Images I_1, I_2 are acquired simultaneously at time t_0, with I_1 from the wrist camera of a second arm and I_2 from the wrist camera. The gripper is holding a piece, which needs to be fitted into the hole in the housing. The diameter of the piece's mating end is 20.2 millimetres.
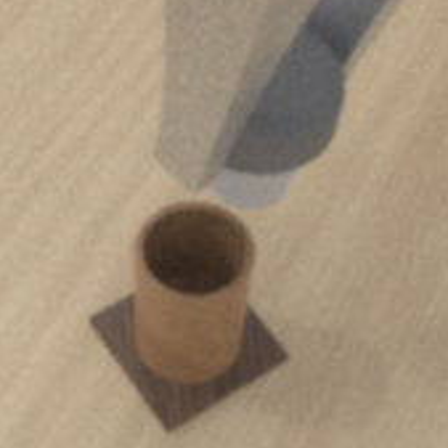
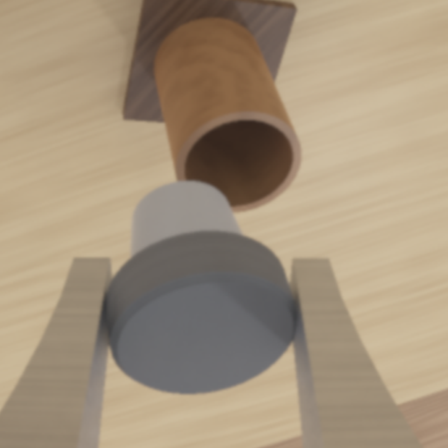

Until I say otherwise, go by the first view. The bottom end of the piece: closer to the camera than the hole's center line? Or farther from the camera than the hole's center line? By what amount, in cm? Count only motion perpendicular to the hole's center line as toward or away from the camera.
1.0 cm farther
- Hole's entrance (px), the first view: (194, 250)
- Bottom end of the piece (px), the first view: (249, 172)
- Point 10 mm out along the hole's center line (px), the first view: (197, 221)
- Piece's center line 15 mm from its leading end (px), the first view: (256, 121)
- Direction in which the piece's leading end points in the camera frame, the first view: [-0.03, 0.48, 0.88]
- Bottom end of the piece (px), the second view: (181, 219)
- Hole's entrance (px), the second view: (239, 164)
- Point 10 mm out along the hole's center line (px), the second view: (250, 199)
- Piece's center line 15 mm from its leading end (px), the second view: (194, 283)
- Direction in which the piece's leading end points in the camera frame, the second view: [-0.16, -0.70, 0.70]
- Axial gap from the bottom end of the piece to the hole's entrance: 1.4 cm
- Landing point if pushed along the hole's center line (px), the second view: (170, 167)
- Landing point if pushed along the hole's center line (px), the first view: (242, 215)
